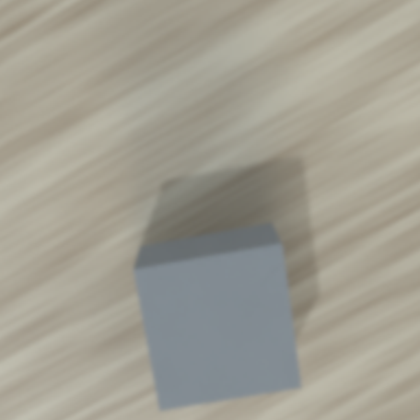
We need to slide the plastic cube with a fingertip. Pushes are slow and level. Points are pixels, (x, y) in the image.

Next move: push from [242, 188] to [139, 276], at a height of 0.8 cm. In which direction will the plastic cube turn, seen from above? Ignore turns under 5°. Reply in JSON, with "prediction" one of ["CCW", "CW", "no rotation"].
{"prediction": "CCW"}
